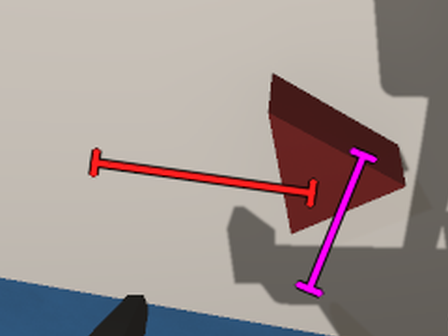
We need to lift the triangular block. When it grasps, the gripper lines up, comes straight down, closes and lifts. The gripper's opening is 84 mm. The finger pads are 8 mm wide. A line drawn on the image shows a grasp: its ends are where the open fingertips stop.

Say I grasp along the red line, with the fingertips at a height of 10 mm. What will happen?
A finger hits the triangular block on the way in.
